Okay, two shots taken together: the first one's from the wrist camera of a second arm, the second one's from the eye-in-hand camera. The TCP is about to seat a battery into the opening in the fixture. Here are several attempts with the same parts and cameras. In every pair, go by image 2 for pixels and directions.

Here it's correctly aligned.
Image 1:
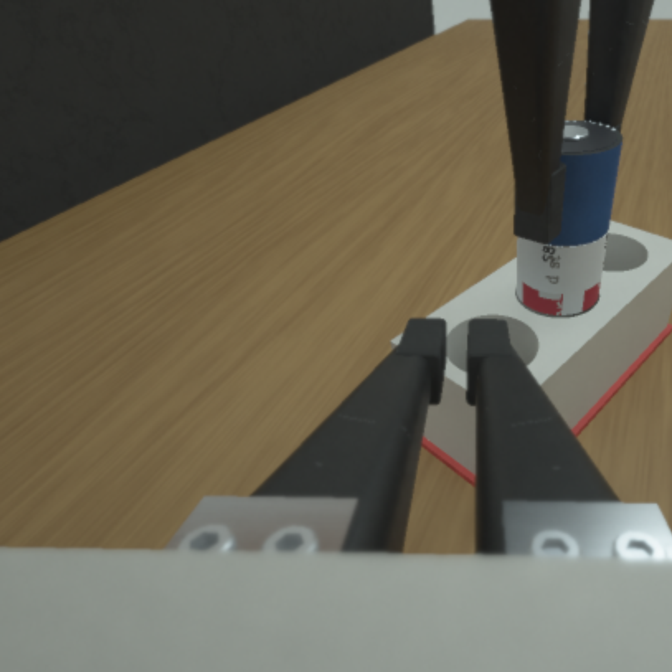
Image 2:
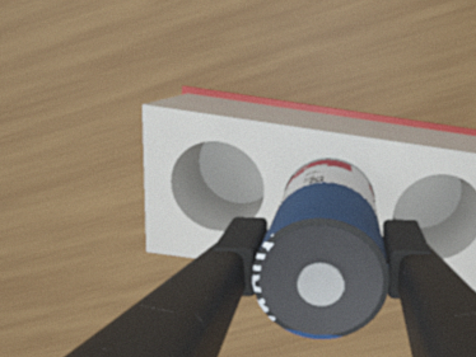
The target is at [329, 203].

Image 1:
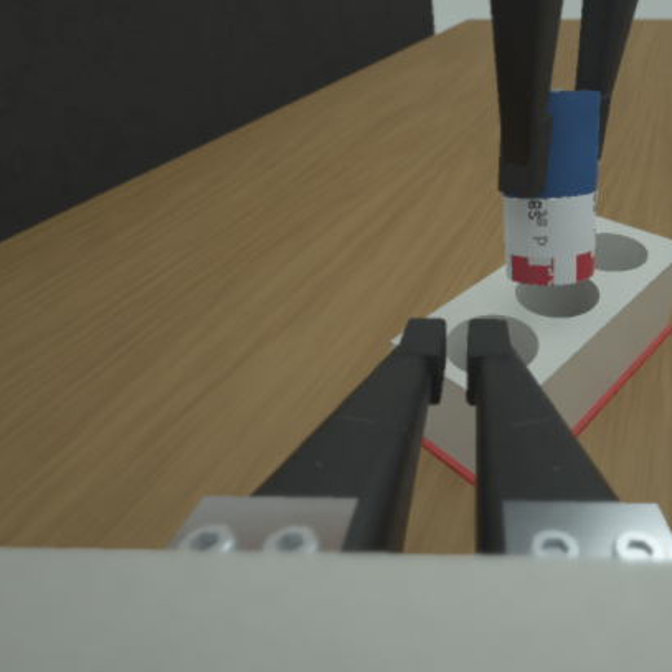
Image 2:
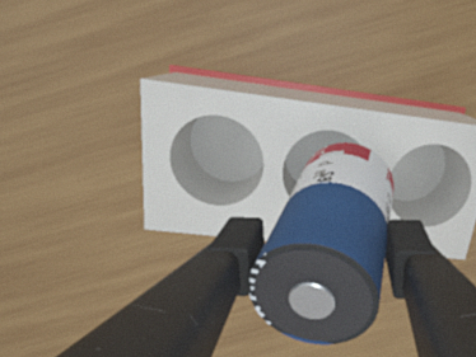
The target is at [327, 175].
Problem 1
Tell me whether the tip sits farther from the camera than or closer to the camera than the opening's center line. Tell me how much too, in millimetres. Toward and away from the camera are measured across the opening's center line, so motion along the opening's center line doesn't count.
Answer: farther, 2.7 mm
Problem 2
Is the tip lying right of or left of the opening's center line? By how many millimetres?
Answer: right, 6.2 mm
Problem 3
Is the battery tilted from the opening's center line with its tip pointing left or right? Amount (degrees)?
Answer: right, 17°
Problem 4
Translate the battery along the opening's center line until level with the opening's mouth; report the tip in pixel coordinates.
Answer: [344, 176]

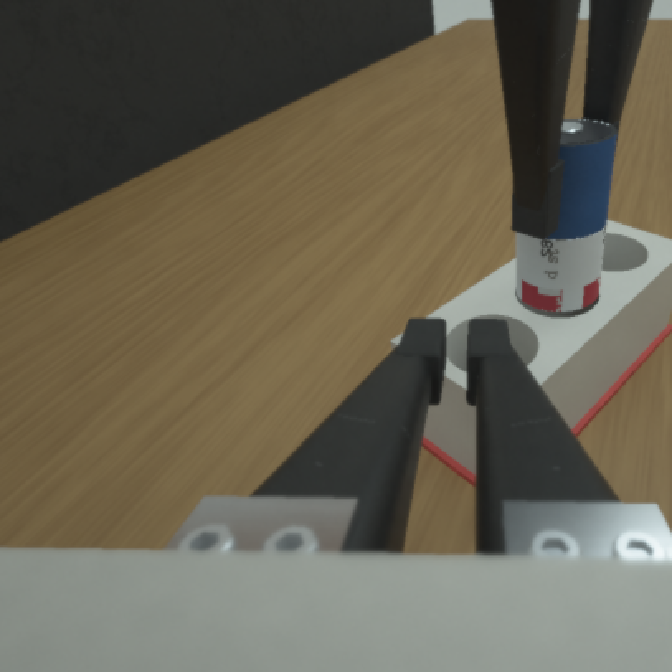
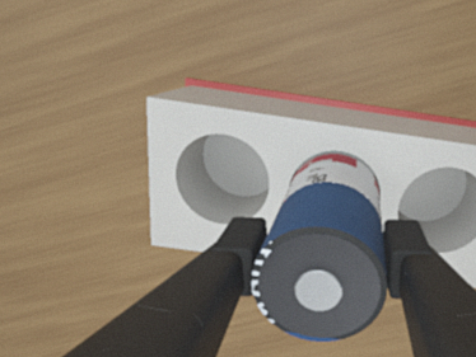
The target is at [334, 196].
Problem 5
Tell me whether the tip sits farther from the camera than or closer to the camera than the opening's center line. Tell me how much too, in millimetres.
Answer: 0.0 mm
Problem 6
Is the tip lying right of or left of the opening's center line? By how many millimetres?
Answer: 0.0 mm
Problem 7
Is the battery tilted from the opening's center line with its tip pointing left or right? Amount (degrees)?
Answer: right, 2°
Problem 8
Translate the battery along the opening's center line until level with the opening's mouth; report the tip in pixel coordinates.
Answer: [334, 196]

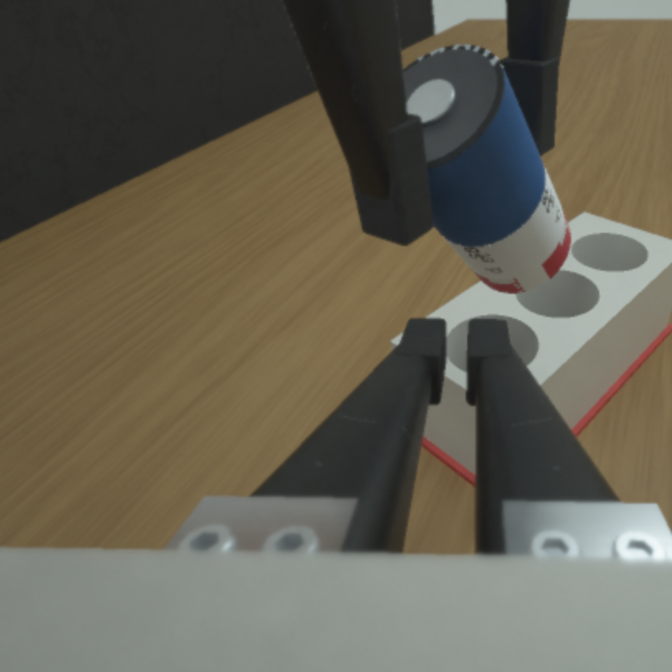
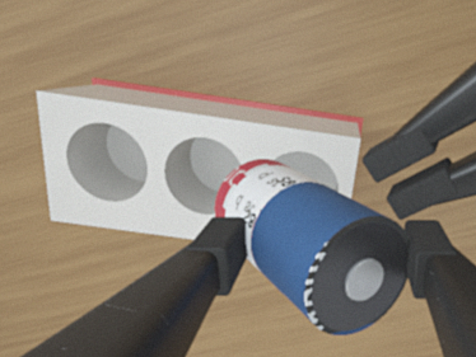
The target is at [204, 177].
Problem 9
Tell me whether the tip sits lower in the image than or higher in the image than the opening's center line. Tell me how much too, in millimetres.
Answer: lower, 0.8 mm
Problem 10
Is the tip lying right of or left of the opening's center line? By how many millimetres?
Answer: right, 30.0 mm
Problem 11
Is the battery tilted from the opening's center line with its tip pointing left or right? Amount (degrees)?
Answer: left, 34°
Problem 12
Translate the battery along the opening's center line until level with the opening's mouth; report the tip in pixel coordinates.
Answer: [274, 179]
